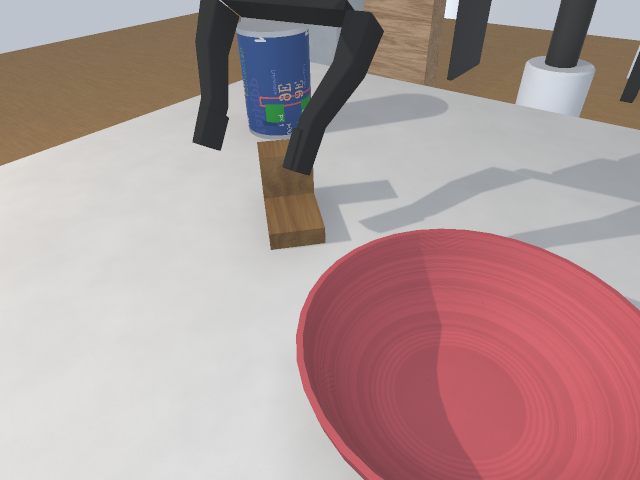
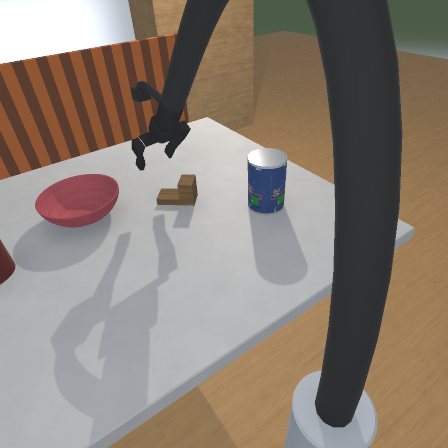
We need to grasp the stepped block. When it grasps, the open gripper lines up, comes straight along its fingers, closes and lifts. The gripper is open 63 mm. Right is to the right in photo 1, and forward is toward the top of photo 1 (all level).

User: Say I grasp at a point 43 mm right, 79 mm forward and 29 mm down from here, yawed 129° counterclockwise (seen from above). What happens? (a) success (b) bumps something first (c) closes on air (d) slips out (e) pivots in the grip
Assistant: a
